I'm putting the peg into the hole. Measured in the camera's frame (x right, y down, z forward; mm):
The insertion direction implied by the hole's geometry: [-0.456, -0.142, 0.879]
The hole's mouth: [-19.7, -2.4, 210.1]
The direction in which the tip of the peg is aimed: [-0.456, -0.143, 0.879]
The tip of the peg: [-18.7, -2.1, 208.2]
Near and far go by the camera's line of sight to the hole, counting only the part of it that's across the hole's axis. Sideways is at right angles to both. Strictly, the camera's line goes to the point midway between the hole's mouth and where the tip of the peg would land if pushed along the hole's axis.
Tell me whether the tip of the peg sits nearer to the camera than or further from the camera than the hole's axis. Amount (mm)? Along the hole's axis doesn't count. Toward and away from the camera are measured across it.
Further, 0.1 mm

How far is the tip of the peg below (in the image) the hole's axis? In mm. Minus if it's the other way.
0.0

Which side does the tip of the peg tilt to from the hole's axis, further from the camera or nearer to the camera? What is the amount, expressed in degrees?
0 deg
